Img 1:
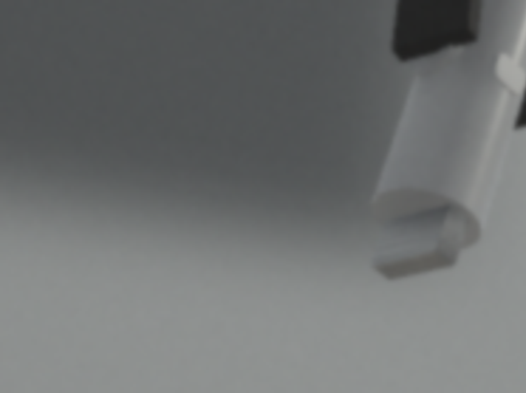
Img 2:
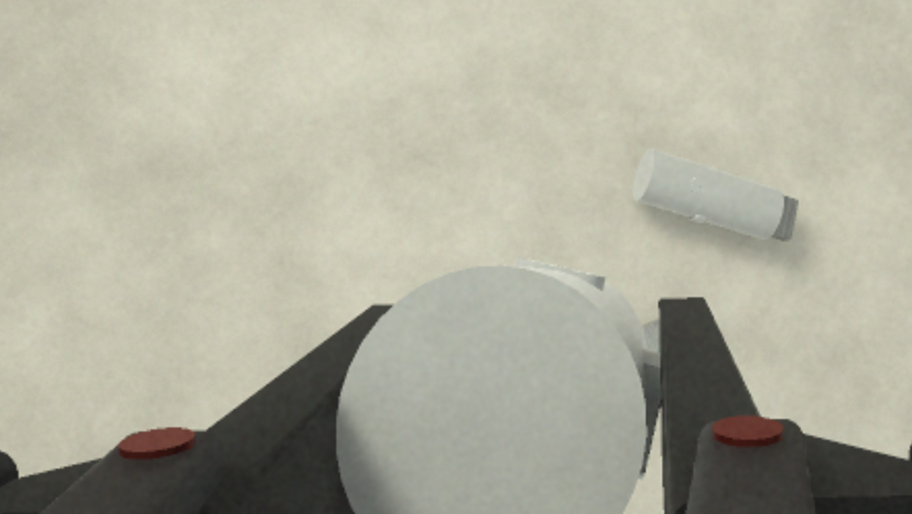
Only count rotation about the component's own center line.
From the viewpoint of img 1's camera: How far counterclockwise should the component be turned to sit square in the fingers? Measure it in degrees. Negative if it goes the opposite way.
-14
